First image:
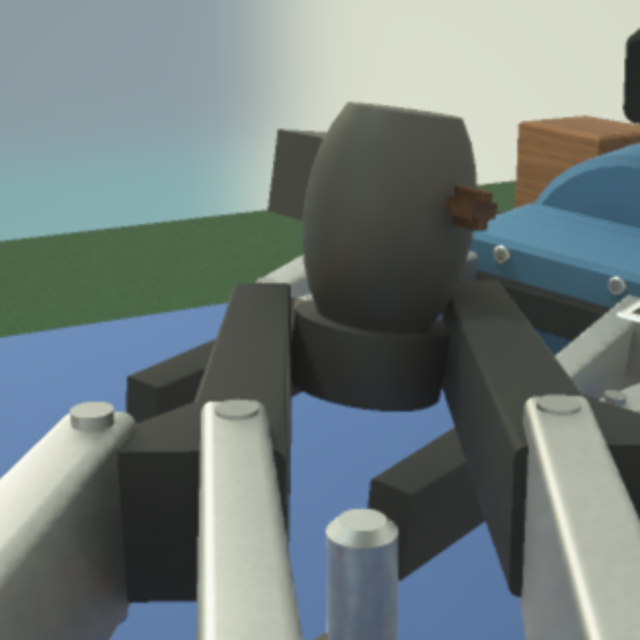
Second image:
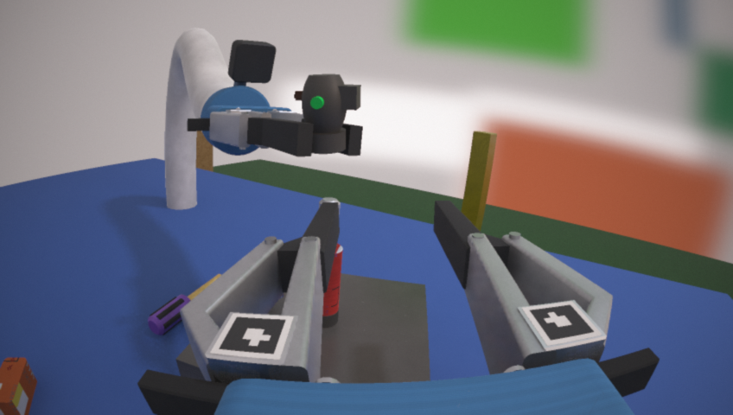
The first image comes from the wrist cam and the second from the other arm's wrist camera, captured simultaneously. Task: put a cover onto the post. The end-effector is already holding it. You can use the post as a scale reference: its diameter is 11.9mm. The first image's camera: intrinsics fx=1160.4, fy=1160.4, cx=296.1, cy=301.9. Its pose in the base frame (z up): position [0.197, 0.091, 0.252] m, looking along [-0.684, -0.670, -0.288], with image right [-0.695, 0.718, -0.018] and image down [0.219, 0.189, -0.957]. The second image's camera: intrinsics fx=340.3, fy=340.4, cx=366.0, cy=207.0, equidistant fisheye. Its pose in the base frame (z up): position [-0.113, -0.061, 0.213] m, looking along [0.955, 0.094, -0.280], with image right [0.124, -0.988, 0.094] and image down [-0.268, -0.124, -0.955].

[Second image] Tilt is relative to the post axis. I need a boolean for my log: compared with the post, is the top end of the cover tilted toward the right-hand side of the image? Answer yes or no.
no
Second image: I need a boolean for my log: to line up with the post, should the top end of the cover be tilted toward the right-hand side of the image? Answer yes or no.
yes
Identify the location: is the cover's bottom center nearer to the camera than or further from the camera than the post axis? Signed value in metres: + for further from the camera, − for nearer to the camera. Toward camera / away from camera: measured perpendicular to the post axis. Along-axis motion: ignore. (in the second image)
0.008
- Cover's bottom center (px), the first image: (363, 387)
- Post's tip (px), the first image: (362, 519)
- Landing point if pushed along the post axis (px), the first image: (363, 548)
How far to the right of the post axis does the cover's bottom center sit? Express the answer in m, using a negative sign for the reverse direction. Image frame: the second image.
-0.005
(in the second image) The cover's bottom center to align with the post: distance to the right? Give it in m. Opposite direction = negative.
0.005
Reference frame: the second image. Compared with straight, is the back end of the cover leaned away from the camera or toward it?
Toward the camera
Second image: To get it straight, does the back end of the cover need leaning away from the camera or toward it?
Away from the camera
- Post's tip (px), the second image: (329, 199)
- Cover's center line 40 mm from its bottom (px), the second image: (324, 77)
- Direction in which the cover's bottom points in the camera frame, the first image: [-0.13, 0.97, 0.21]
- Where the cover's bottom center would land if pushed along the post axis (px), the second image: (321, 194)
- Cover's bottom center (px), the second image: (325, 148)
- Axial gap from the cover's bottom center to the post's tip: 0.027 m
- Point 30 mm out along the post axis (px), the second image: (333, 145)
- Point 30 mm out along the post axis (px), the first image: (361, 347)
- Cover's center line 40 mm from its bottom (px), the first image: (403, 121)
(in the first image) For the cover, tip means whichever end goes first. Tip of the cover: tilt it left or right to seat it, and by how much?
Right by 8°
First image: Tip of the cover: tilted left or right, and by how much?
Left by 8°
